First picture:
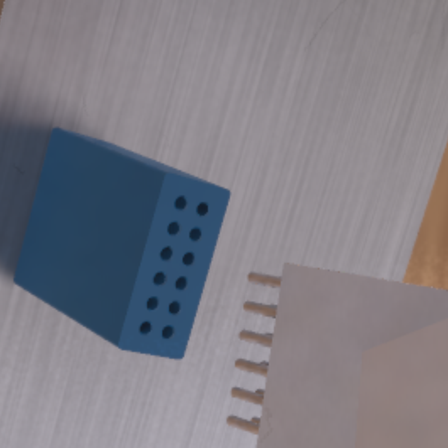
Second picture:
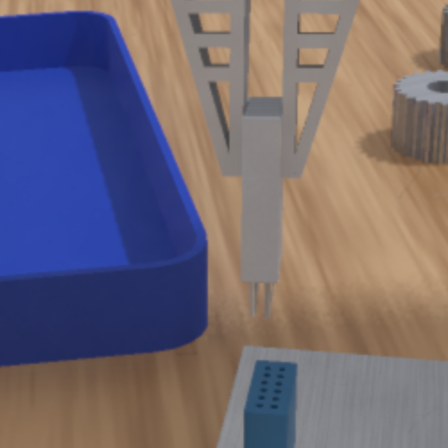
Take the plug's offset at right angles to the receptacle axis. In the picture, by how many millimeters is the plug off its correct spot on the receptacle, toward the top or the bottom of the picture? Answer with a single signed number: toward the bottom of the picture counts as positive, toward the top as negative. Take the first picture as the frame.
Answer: +3.3 mm
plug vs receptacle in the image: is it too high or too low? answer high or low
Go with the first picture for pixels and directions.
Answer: low
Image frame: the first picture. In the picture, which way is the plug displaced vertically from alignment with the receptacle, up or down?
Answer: Down
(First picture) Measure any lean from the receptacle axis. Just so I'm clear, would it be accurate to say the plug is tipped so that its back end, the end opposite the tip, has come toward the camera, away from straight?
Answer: Yes
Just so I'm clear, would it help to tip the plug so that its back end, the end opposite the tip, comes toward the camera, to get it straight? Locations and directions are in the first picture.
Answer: No
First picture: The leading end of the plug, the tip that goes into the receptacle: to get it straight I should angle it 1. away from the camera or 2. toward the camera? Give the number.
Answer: 2
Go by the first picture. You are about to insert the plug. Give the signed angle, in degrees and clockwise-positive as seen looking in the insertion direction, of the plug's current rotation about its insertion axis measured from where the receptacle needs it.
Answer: -4°
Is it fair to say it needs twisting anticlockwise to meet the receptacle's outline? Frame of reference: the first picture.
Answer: No
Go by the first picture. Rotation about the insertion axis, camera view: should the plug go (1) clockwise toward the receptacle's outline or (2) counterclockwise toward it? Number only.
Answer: 1
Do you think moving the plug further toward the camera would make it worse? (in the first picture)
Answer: Yes
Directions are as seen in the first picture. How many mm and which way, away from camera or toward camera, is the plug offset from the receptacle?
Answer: 0.8 mm toward the camera.
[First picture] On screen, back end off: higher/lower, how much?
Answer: Higher, 8°
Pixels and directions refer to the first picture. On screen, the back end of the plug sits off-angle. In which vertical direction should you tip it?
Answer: Down
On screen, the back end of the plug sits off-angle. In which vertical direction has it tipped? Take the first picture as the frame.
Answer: Up
